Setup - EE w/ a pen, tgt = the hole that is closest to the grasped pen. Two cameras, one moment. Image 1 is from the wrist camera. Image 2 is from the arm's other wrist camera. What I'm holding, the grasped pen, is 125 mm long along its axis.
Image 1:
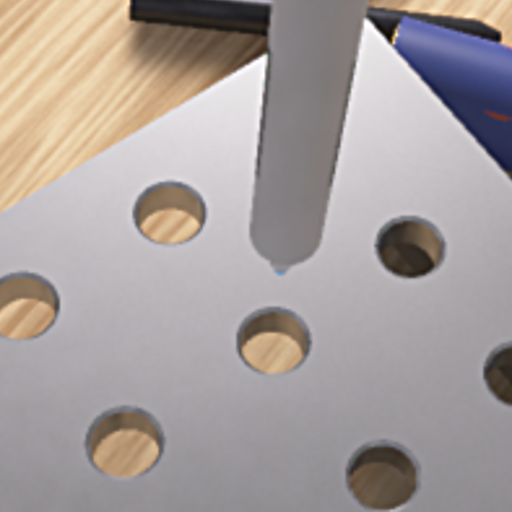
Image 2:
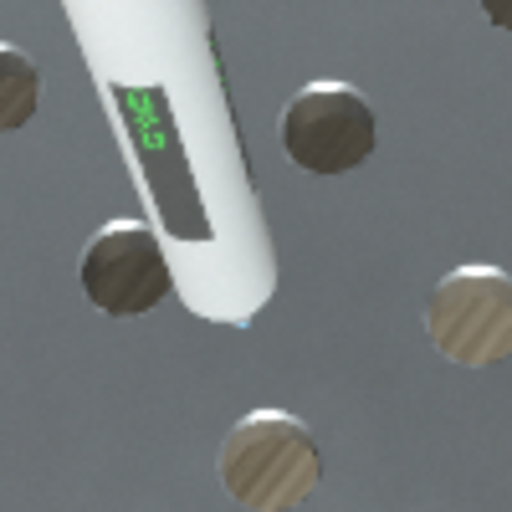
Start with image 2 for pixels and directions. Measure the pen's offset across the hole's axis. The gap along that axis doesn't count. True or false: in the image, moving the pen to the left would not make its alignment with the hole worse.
True

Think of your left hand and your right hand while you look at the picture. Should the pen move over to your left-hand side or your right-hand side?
It should move over to the left-hand side.

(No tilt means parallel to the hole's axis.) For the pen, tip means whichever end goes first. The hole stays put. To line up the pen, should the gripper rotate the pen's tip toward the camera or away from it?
Rotate the tip 3° away from the camera.

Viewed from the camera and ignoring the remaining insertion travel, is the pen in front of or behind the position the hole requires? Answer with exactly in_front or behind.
behind

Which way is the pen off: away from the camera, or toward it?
away

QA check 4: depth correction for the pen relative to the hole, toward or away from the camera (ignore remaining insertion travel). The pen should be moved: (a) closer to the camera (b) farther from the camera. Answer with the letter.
a
